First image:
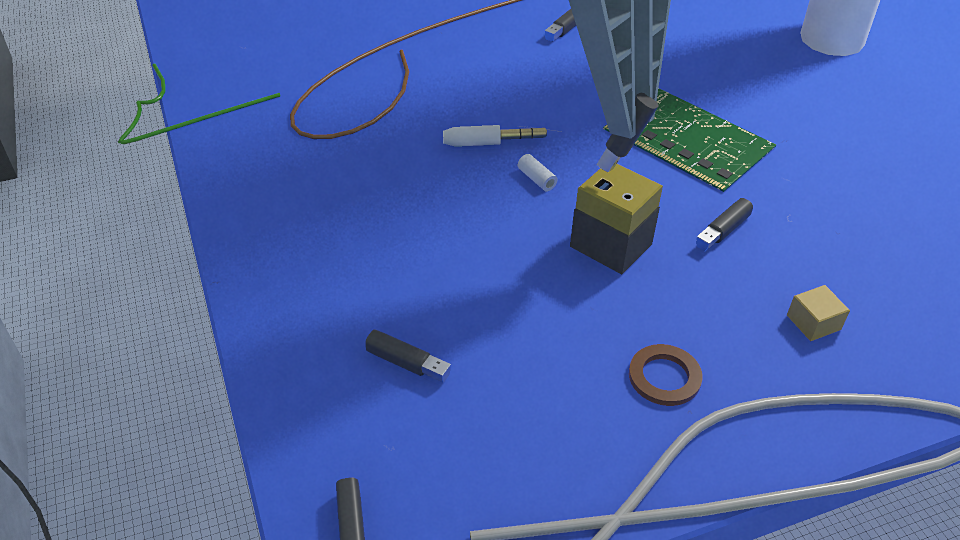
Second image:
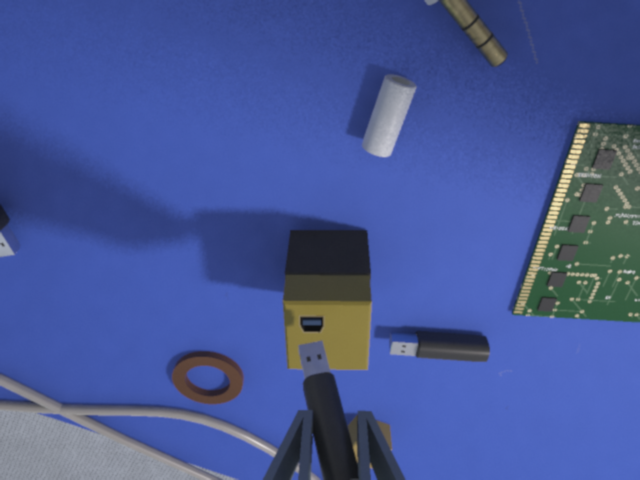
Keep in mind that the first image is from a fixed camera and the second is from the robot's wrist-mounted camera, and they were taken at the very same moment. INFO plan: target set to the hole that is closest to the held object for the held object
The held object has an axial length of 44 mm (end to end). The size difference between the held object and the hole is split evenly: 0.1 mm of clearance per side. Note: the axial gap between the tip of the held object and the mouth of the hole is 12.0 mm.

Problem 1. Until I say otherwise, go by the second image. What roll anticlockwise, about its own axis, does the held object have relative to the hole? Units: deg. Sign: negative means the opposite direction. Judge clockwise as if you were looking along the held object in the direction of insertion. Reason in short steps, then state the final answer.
Across its tip, its midline runs from (298, 350) to (322, 345)
Matched to the hole, that would run from (298, 350) to (322, 345)
So it's rolled about 0°
=> 0

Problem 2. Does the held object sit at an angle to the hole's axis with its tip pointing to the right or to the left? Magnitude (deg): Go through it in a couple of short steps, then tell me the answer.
Tip at (310, 347)
30 mm back along its center line: (331, 436)
If it were straight, that would be at (305, 425)
The difference has a component of 27.2 px to the right
At about 3.45 px/mm, that's 27.2 / 3.45 = 7.9 mm
Its rear end leans asin(7.9 / 30) = 15° that way, so its tip points to the left
=> 15° left

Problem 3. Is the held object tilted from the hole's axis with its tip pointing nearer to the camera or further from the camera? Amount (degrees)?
15° nearer

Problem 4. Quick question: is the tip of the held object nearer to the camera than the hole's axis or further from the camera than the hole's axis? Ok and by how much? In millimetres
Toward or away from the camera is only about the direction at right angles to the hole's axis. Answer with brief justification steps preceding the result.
The second image: tip at (310, 347), hole at (311, 324)
The first image: tip at (605, 166), hole at (604, 185)
Let g be the gap along the axis, d the offset away from the second image's camera, and s the offset to the right in the second image
s ≈ -0.1 mm
In the second image it looks 7.7 mm out along the axis: 0.69 g + 0.72 d = 7.7
In the first image it looks 9.5 mm out along the axis: 0.77 g - 0.34 d + 0.54 s = 9.5
Solving: g = 12.0 mm, d = -0.8 mm
=> 0.8 mm nearer
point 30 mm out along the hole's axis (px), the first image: (610, 139)
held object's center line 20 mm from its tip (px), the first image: (623, 137)
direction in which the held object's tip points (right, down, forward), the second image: [-0.22, -0.75, 0.62]
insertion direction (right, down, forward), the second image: [0.03, -0.57, 0.82]
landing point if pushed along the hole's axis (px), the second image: (311, 322)
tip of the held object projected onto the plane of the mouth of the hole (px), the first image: (602, 184)

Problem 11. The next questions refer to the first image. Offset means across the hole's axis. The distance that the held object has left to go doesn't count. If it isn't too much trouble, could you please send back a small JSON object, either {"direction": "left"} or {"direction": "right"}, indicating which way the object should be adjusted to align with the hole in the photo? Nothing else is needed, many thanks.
{"direction": "right"}

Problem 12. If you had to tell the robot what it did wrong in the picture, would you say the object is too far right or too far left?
I'd say it's too far left.
